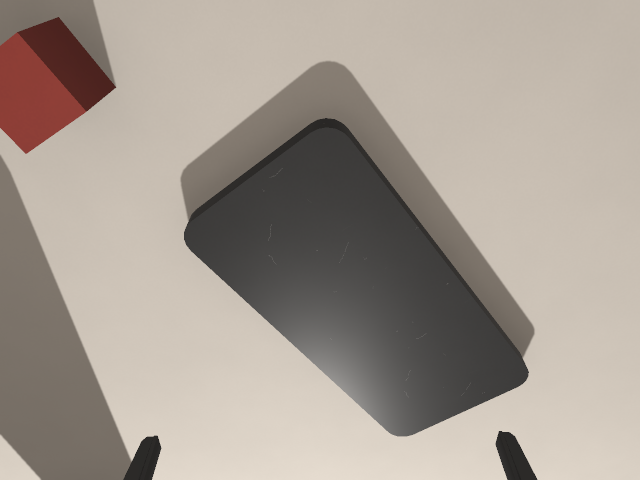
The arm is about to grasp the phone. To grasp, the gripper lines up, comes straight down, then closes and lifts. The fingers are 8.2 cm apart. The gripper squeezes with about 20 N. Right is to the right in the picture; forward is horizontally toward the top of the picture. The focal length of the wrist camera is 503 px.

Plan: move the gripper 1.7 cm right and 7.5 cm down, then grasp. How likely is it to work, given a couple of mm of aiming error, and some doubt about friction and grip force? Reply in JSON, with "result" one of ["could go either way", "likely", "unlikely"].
{"result": "unlikely"}

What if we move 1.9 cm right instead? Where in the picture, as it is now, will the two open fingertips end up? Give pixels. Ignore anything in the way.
(237, 441) and (574, 437)

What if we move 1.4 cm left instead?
(101, 441) and (437, 437)

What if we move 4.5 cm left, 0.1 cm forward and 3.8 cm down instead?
(44, 331) and (311, 327)
